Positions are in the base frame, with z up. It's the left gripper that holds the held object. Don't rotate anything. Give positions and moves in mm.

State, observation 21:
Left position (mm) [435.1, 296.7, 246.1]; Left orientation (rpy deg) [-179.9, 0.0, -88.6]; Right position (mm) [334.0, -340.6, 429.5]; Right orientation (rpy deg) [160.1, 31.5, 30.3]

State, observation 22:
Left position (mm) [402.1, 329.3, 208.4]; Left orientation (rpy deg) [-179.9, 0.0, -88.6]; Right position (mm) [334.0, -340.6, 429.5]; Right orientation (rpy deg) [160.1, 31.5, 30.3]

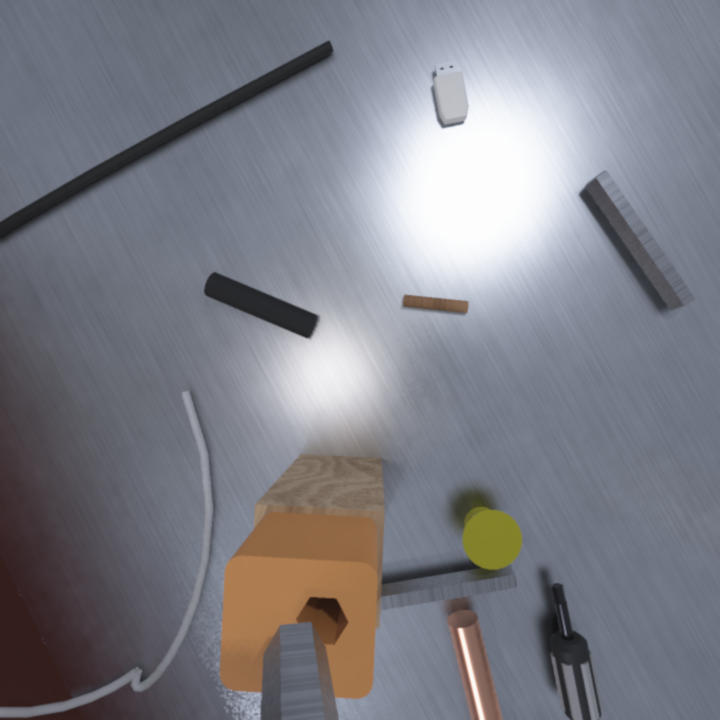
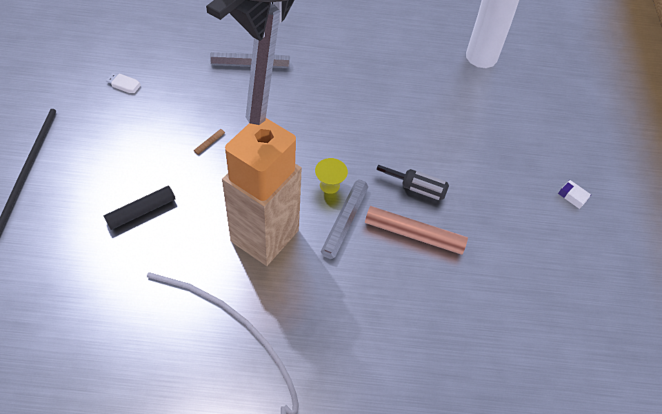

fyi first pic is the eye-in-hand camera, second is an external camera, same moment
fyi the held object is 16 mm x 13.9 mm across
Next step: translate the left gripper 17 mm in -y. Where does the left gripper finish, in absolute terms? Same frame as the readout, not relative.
[402.1, 312.3, 208.4]
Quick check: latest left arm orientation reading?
[-179.9, 0.0, -88.6]
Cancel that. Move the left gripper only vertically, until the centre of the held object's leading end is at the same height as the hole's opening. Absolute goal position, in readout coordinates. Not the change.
[402.1, 329.3, 187.6]
